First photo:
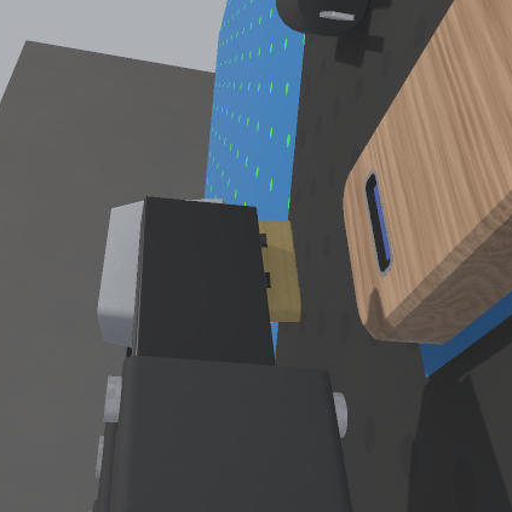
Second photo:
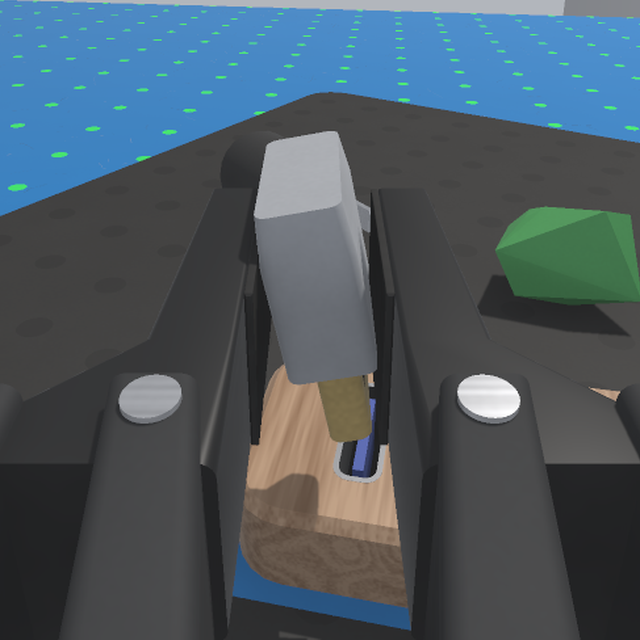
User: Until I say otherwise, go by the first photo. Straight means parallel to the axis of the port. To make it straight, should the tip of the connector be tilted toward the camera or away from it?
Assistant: The tip should be tilted 10° away from the camera.
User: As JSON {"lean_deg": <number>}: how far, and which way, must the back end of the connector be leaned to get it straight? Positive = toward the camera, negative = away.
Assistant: {"lean_deg": 10}
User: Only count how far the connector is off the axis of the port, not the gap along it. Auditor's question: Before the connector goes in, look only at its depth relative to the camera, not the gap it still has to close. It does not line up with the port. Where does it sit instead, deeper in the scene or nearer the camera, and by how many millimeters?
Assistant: Nearer the camera, 3.6 mm
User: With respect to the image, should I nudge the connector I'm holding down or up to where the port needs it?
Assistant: up
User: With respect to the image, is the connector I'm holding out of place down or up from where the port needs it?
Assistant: down
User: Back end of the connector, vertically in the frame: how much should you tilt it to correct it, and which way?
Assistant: 5°, up
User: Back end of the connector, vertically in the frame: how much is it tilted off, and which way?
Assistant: 5°, down
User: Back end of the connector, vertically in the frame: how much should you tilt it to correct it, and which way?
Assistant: 5°, up
